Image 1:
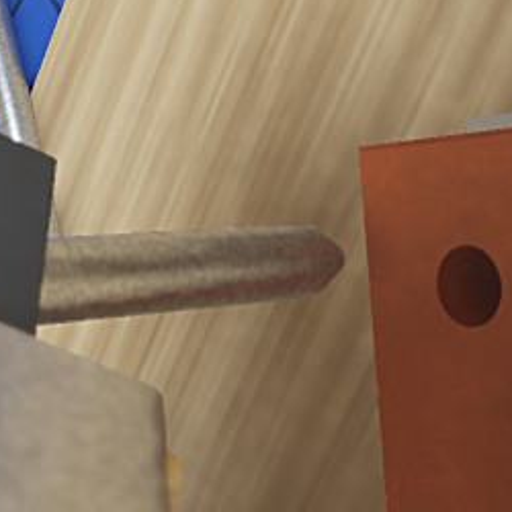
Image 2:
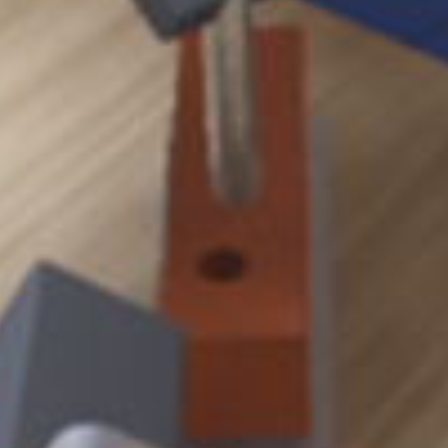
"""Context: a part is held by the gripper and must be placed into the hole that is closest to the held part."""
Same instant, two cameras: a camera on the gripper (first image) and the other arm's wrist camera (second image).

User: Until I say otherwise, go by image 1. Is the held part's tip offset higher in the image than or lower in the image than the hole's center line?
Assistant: Higher
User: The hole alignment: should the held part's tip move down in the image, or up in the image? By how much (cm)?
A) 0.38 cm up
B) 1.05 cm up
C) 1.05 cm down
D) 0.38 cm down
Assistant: D
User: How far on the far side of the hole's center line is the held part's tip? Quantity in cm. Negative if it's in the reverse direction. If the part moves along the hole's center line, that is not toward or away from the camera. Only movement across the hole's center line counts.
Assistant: 0.28
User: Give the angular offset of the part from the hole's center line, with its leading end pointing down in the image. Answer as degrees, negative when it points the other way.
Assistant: 0
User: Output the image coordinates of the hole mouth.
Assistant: (468, 286)
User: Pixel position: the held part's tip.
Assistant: (334, 258)
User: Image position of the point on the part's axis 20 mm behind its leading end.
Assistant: (173, 271)
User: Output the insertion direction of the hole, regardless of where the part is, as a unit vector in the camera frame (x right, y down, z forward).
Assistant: [0.72, 0.06, 0.69]
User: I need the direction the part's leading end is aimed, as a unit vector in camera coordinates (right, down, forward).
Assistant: [0.72, 0.06, 0.69]
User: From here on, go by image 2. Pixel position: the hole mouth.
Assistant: (222, 264)
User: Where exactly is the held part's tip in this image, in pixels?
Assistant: (236, 207)
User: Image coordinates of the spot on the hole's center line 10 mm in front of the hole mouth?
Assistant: (219, 219)
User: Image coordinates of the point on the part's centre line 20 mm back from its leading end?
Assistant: (231, 105)
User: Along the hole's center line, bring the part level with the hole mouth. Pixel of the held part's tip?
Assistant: (240, 281)
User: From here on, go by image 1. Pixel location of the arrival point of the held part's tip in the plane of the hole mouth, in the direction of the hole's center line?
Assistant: (442, 249)
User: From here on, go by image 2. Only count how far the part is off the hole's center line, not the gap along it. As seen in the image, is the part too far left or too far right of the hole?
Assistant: Too far right
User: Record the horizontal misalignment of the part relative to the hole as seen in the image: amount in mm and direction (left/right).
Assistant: 2.7 mm right
